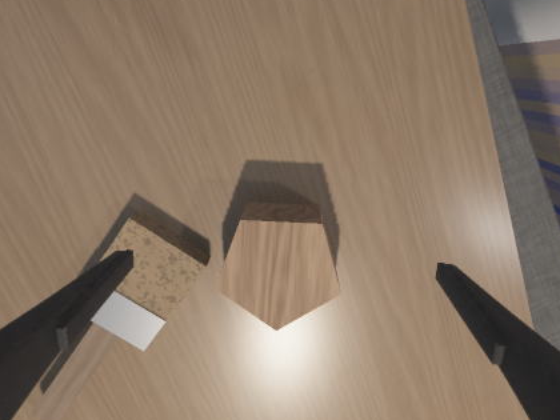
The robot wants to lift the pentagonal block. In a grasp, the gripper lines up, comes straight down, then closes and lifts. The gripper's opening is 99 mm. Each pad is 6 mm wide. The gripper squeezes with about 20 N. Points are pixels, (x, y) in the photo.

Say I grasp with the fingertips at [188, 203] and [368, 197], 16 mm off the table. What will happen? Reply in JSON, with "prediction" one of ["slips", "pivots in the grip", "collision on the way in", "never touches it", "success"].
{"prediction": "never touches it"}
